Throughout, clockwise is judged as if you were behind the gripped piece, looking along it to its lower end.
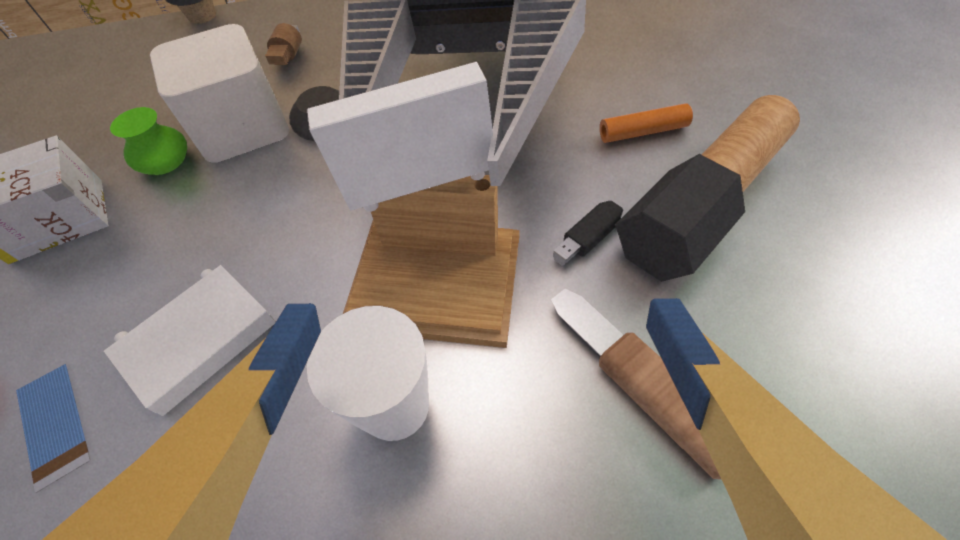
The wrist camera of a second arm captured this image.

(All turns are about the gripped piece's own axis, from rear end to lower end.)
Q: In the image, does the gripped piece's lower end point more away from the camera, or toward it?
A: away

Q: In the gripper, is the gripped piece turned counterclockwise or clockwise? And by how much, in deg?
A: counterclockwise, 24°

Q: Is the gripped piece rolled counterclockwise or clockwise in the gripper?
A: counterclockwise
